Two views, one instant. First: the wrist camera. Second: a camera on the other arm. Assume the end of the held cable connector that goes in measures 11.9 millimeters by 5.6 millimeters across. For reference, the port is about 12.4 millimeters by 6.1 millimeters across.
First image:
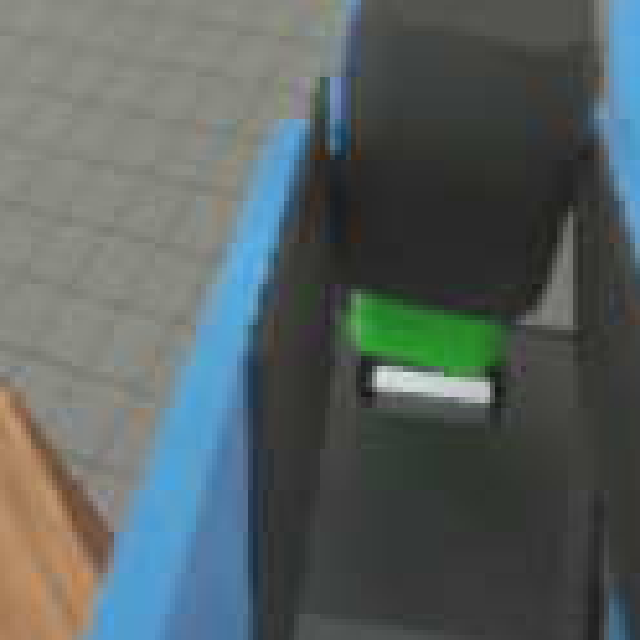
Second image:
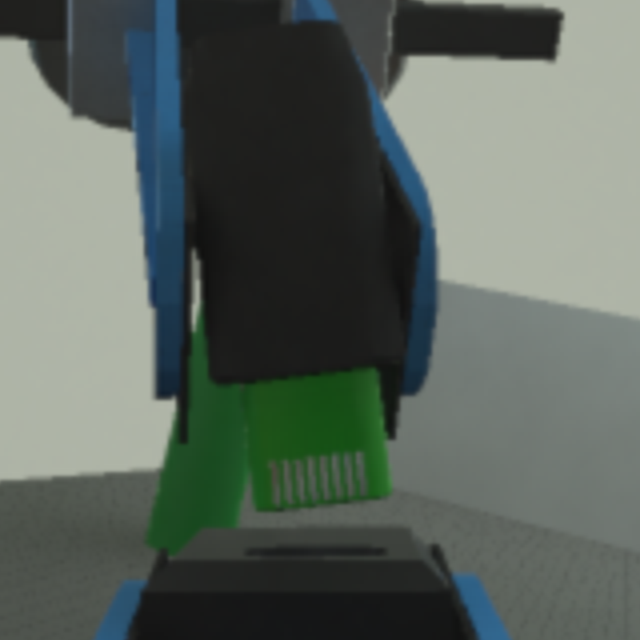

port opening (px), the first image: (432, 379)
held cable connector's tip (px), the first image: (425, 332)
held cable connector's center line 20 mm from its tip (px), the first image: (450, 189)
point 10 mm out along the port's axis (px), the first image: (429, 311)
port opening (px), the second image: (315, 551)
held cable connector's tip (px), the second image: (323, 503)
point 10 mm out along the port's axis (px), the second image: (314, 432)
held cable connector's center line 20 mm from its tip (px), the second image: (296, 271)
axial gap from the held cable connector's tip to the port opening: 4.2 mm
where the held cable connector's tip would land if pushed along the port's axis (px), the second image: (324, 554)
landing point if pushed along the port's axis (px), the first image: (426, 359)
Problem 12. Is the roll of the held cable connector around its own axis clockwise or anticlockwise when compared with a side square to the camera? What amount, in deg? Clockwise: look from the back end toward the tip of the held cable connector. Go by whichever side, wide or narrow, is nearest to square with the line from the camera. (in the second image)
3.7 deg clockwise
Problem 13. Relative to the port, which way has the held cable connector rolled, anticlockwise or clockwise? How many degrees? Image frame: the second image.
2.2 deg clockwise
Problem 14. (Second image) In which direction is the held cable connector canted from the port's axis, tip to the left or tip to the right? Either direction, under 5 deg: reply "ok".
right
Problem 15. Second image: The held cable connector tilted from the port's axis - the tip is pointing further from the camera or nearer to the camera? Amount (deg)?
0.6 deg nearer
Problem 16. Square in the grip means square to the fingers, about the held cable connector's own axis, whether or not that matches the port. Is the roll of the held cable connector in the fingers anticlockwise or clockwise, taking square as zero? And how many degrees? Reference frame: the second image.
12.2 deg clockwise
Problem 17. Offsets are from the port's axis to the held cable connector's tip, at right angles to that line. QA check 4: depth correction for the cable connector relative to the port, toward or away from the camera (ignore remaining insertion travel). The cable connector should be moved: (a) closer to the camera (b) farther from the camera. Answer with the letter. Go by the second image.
b
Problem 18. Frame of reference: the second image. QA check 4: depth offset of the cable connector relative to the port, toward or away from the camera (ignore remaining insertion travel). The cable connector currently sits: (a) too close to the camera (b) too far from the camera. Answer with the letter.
a
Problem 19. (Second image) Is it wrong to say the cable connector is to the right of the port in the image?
No
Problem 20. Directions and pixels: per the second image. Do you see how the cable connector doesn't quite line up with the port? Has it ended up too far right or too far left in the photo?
It's ended up too far right.
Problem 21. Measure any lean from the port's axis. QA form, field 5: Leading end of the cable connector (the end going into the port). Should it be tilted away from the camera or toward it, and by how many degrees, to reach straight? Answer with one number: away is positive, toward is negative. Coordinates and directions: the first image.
-1.8°
